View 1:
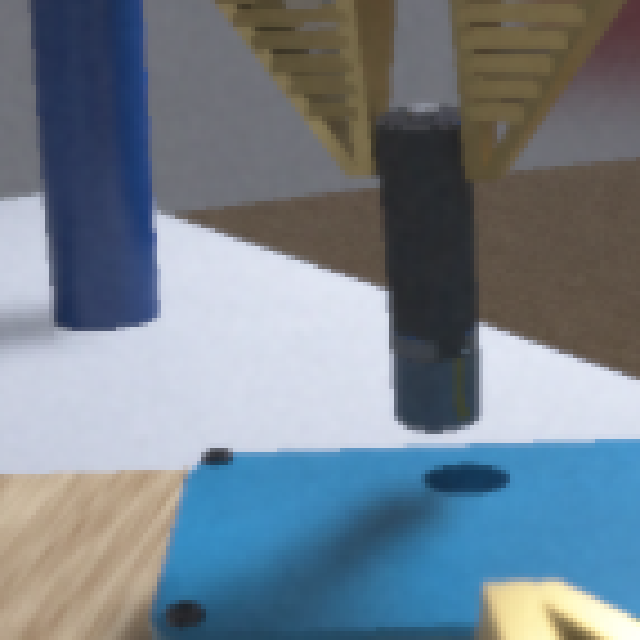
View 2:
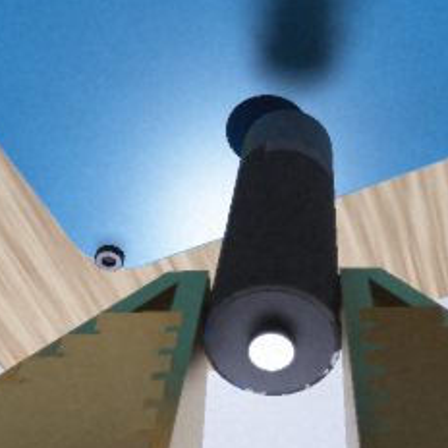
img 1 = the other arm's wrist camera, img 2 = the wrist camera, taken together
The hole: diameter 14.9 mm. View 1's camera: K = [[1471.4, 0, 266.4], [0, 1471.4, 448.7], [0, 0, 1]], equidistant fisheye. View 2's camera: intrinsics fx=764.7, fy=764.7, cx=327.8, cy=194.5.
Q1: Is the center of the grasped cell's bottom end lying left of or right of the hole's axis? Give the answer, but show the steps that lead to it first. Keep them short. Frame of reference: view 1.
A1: Tip at [438, 415], hole at [466, 479]
Gap along the axis ≈ 12.0 mm
Pushed straight in, it lands at [439, 484]
Its miss has a component of 27.5 px left
Scale that way ≈ 6.02 px/mm
Offset = 27.5 / 6.02 = 4.6 mm
=> left
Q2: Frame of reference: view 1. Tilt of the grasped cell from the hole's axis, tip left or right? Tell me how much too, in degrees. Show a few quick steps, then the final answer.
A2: Tip at [438, 415]
50 mm back along its center line: [423, 115]
If it were straight, that would be at [431, 106]
The difference has a component of 7.6 px left
At about 6.58 px/mm, that's 7.6 / 6.58 = 1.2 mm
Its back end leans asin(1.2 / 50) = 1° that way, so its tip points right
=> right, 1°
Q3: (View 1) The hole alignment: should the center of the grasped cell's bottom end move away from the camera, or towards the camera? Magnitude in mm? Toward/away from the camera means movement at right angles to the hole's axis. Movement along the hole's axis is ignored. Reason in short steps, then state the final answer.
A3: View 1: tip at [438, 415], hole at [466, 479]
View 2: tip at [287, 150], hole at [267, 132]
Let g be the gap along the axis, d the offset away from view 1's camera, and s the offset to the right in view 1
s ≈ -4.6 mm
In view 1 it looks 10.4 mm out along the axis: 0.94 g + 0.35 d = 10.4
In view 2 it looks 2.7 mm out along the axis: 0.5 g + 0.8 d + 0.33 s = 2.7
Solving: g = 11.9 mm, d = -2.1 mm
=> away, 2.1 mm
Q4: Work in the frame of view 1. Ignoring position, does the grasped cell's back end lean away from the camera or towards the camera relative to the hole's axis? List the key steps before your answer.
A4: If it were straight, the grasped cell would be seen about 72° from end-on
It's seen about 64° from end-on
Its back end leans 72 - 64 = 8° towards the camera, so its tip points away from the camera
=> towards
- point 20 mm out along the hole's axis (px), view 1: [465, 363]
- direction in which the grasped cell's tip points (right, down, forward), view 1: [0.09, 0.88, 0.46]
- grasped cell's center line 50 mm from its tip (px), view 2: [272, 344]
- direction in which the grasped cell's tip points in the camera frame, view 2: [-0.02, -0.45, 0.89]
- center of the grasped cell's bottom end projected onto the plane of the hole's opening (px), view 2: [288, 114]
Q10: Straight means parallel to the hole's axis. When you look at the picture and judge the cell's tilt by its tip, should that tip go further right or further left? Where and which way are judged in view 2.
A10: The tip should go further left.
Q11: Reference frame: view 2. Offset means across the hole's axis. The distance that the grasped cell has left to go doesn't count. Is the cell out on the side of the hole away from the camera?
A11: No
